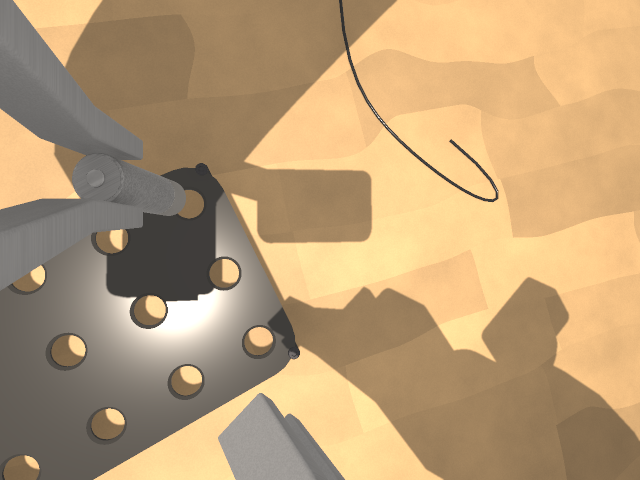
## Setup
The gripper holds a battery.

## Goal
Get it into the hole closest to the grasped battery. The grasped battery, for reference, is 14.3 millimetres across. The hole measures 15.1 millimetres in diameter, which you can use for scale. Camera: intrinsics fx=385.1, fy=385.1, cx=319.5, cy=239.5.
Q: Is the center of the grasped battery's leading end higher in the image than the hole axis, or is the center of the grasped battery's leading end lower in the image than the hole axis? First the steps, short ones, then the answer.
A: Tip at (168, 198), hole at (188, 203)
Gap along the axis ≈ 43.5 mm
Pushed straight in, it lands at (182, 211)
Its miss has a component of 7.8 px toward the bottom of the picture
Scale that way ≈ 1.93 px/mm
Offset = 7.8 / 1.93 = 4.0 mm
=> lower
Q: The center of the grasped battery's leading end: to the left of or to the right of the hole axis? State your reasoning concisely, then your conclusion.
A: Tip at (168, 198), hole at (188, 203)
Gap along the axis ≈ 43.5 mm
Pushed straight in, it lands at (182, 211)
Its miss has a component of 6.0 px to the left
Scale that way ≈ 2.04 px/mm
Offset = 6.0 / 2.04 = 2.9 mm
=> left
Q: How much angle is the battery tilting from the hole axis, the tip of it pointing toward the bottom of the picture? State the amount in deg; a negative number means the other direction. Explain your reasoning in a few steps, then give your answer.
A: Tip at (168, 198)
50 mm back along its center line: (97, 178)
If it were straight, that would be at (139, 170)
The difference has a component of 8.5 px toward the bottom of the picture
At about 3.59 px/mm, that's 8.5 / 3.59 = 2.4 mm
Its top leans asin(2.4 / 50) = 3° that way, so its tip points toward the top of the picture
=> -3
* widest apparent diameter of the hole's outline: 31 px
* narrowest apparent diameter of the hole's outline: 29 px
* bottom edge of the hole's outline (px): (188, 218)
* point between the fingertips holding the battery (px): (119, 183)
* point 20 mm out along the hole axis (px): (183, 197)
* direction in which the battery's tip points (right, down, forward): [0.00, 0.00, 1.00]
